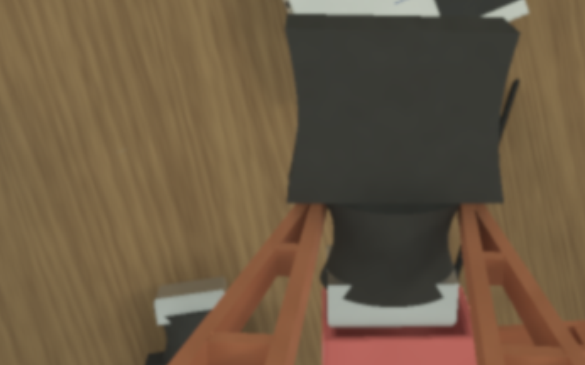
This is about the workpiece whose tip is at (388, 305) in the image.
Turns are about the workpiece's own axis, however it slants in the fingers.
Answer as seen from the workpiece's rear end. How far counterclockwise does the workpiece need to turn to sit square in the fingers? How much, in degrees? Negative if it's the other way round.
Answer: -6
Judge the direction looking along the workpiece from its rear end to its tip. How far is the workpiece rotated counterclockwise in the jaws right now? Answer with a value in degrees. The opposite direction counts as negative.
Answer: 6
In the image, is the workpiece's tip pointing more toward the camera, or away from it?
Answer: Away
